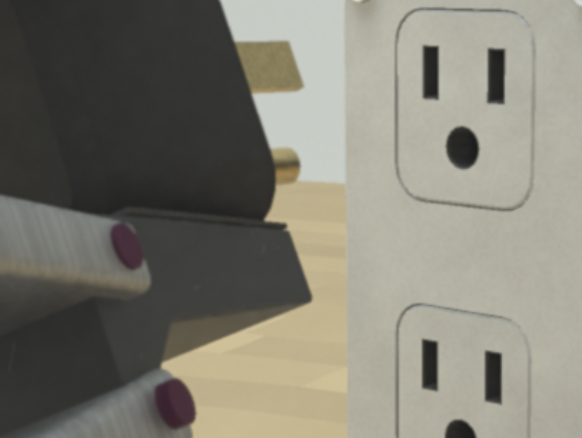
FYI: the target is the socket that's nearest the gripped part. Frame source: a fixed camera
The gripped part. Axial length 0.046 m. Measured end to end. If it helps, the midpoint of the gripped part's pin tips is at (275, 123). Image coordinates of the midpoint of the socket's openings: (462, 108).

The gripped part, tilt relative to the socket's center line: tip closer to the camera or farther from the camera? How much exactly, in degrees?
0°
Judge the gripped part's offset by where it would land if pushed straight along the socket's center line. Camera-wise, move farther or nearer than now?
Farther
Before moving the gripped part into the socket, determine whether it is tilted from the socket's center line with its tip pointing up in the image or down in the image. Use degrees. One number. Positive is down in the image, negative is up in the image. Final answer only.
1
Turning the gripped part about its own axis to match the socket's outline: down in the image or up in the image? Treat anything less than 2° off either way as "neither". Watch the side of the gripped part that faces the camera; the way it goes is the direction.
Down
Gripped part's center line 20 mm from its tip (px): (157, 130)
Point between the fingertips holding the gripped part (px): (158, 131)
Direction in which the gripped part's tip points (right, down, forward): [0.63, -0.14, 0.76]
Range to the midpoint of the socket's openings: 26.2 cm
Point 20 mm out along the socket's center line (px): (373, 117)
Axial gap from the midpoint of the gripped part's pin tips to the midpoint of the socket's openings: 44 mm
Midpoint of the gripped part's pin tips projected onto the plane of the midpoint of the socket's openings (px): (488, 103)
